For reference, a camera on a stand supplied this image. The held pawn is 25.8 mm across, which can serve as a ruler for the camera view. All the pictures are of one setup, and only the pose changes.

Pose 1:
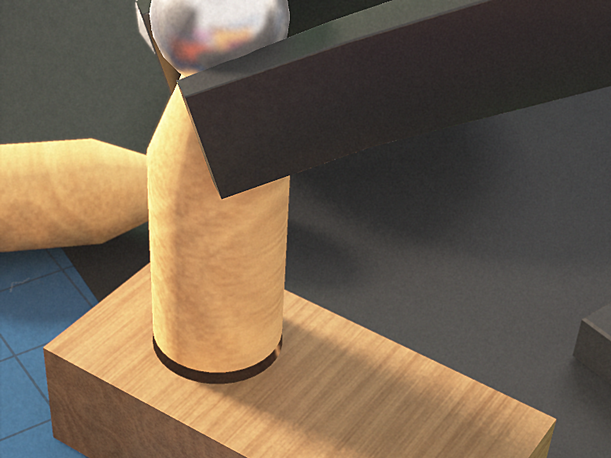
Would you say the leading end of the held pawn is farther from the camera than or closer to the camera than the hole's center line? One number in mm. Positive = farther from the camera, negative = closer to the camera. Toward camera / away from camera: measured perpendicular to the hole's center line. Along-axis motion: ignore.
0.0
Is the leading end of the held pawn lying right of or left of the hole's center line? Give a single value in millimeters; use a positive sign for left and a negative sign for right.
0.0
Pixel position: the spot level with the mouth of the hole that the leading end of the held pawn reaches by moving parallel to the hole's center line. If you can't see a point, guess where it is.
x=218, y=338
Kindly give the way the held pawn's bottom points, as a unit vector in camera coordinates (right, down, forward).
[-0.08, 0.76, 0.64]

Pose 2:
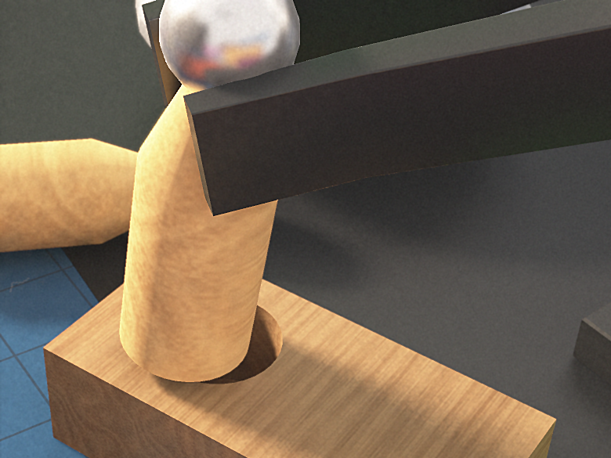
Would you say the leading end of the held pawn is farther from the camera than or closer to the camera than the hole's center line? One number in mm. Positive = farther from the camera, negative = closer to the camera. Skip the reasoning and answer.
-2.1
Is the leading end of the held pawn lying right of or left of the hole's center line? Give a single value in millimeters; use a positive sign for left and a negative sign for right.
6.6
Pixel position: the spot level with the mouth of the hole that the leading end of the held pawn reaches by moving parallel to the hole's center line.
x=184, y=345
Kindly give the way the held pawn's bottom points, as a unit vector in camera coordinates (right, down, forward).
[-0.20, 0.73, 0.65]

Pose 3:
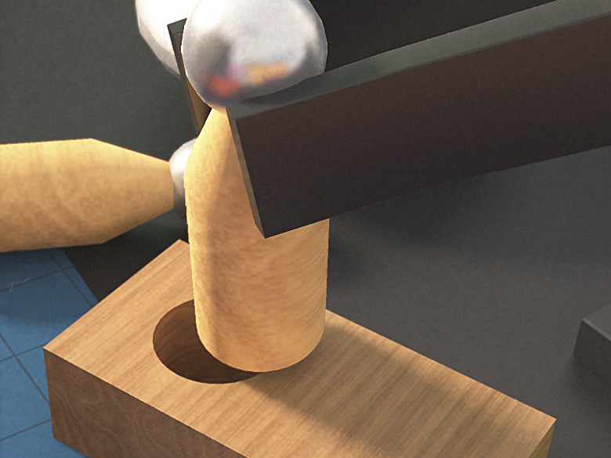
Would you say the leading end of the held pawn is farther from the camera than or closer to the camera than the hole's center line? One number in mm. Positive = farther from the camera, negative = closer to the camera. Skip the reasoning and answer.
0.3
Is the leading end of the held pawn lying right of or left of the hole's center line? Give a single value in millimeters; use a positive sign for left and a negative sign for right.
-8.6
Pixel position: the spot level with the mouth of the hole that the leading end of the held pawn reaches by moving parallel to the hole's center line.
x=260, y=338
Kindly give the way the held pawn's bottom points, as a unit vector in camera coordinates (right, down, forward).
[-0.05, 0.63, 0.77]

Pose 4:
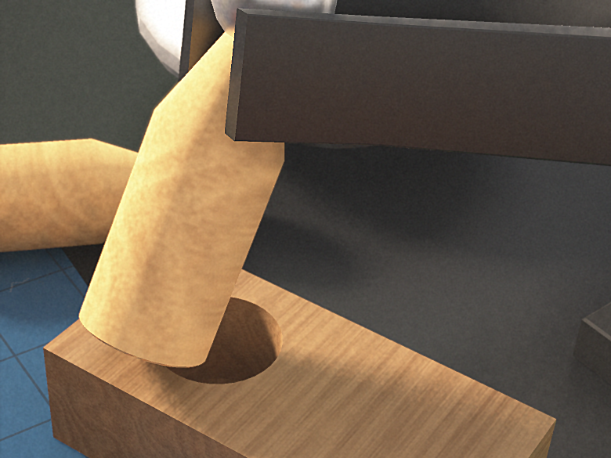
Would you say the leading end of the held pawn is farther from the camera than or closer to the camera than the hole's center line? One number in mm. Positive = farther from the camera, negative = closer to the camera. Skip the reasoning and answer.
-6.4
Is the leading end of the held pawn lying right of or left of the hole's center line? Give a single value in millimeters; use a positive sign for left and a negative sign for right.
14.7
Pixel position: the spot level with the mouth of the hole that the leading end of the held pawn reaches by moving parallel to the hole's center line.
x=143, y=362
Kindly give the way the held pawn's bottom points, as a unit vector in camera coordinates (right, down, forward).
[-0.38, 0.90, 0.21]

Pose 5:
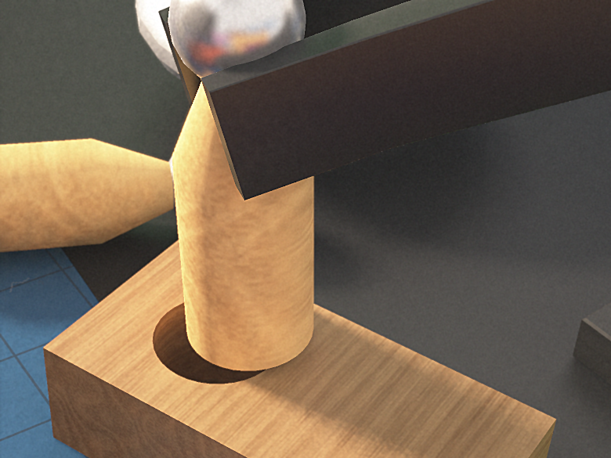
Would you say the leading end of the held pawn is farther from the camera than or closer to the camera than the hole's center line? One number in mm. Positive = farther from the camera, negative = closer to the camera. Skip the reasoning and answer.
2.3
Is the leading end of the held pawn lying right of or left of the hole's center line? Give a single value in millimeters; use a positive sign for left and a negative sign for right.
-6.6
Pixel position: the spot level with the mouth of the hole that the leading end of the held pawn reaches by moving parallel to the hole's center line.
x=250, y=331
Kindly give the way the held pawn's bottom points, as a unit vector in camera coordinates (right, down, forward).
[-0.03, 0.76, 0.65]
